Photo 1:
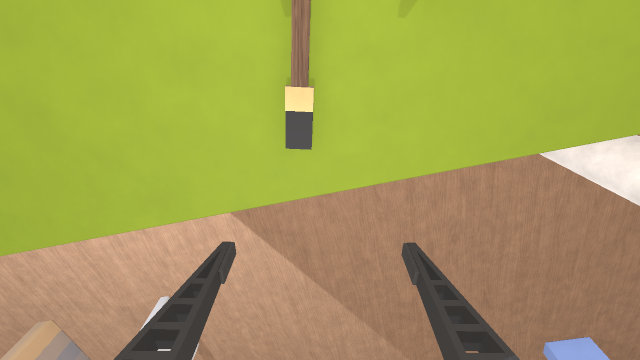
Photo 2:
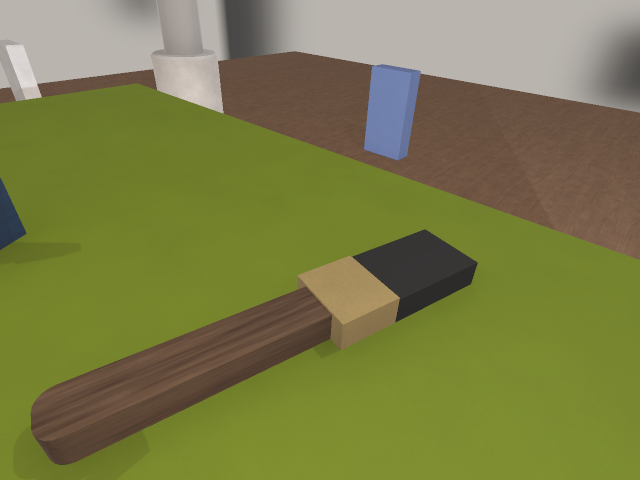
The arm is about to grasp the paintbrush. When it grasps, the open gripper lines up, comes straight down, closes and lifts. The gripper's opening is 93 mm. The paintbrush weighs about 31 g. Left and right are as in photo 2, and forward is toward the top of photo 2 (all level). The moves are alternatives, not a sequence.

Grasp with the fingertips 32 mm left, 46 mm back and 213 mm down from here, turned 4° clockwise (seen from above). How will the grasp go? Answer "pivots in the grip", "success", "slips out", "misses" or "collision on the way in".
collision on the way in

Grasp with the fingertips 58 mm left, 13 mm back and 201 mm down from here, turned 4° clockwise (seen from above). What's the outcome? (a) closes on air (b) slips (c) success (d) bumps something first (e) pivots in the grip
d

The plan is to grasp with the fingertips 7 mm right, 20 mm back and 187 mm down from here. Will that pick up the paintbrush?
No

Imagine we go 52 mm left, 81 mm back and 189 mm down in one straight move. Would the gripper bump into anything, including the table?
No

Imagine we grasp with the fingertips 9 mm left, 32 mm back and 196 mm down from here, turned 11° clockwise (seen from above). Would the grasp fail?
No.

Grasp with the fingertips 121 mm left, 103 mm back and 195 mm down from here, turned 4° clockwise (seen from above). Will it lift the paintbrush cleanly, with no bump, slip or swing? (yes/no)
no

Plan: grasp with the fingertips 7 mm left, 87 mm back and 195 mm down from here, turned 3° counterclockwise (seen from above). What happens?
A finger hits the paintbrush on the way in.
